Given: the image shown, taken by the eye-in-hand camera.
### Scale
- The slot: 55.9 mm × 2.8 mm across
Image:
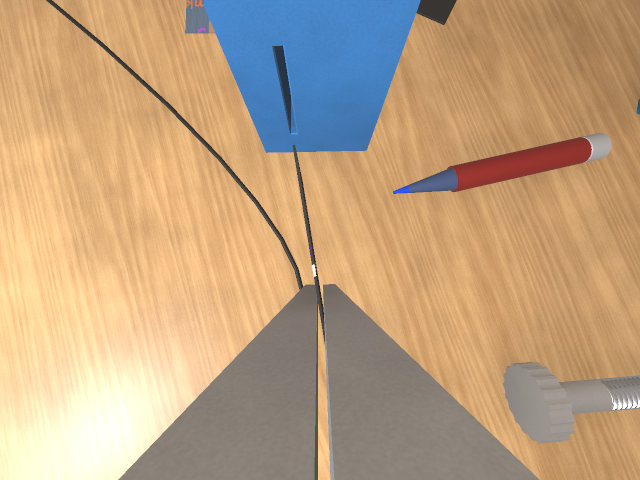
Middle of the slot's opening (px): (288, 100)
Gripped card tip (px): (298, 167)
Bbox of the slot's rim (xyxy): [273, 47, 296, 133]
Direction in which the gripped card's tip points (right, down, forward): [-0.16, -0.99, 0.04]
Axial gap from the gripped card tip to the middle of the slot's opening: 23.7 mm
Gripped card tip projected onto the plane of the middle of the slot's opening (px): (298, 114)
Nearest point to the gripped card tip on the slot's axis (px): (288, 157)
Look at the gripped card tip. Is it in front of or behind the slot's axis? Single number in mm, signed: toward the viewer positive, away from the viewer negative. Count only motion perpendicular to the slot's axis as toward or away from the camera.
-10.4
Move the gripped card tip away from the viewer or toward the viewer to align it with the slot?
Toward
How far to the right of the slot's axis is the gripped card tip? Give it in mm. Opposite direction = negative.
4.1
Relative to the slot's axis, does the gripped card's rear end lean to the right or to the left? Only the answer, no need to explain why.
Right
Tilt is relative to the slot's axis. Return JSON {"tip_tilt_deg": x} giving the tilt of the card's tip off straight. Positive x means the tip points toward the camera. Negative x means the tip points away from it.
{"tip_tilt_deg": 5}
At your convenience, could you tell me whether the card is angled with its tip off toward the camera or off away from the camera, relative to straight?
Toward
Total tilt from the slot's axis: 10°
